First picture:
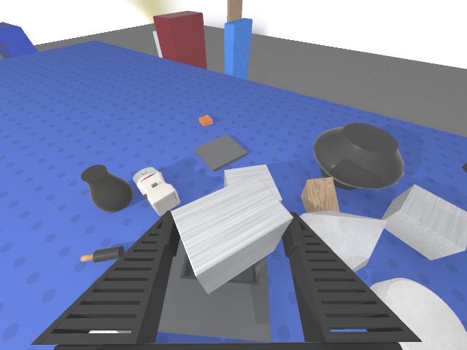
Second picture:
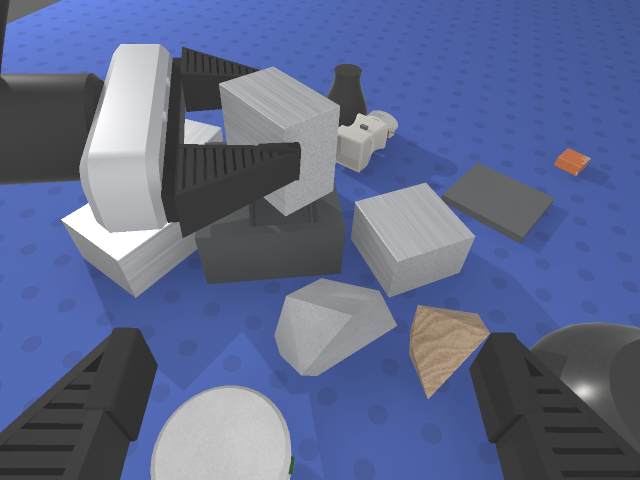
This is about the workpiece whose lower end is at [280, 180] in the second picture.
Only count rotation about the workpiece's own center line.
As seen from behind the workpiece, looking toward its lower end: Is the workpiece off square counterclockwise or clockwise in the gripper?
Counterclockwise
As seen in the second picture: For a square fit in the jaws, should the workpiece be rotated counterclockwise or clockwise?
Clockwise
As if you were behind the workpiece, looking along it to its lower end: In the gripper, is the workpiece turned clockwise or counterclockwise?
Counterclockwise
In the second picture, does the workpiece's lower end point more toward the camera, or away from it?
Away
